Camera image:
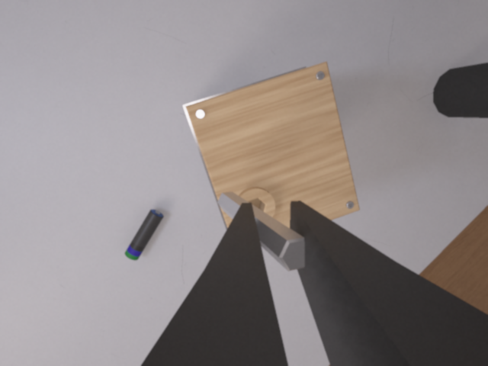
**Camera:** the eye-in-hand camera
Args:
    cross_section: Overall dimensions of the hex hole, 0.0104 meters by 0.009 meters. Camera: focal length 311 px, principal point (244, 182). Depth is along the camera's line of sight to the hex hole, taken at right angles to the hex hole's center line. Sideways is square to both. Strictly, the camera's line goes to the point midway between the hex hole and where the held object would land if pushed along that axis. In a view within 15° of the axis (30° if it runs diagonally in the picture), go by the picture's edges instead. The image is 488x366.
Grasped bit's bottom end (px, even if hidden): (227, 200)
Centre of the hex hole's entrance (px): (255, 208)
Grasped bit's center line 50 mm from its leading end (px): (269, 233)
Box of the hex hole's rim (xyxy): [246, 198, 265, 217]
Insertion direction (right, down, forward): [-0.15, -0.22, 0.96]
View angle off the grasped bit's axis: 20 degrees
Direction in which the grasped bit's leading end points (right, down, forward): [-0.31, -0.15, 0.94]
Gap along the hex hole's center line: 8.4 mm
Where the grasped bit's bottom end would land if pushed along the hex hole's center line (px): (225, 196)
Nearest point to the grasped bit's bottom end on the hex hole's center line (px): (259, 213)
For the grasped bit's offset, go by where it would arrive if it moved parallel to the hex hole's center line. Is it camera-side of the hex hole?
Yes.
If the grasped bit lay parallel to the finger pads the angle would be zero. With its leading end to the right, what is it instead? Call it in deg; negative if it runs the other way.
-16
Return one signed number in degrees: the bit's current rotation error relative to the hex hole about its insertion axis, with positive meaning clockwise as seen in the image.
15
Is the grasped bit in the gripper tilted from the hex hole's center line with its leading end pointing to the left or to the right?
Left
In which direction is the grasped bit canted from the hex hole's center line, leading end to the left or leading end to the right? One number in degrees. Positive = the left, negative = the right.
10
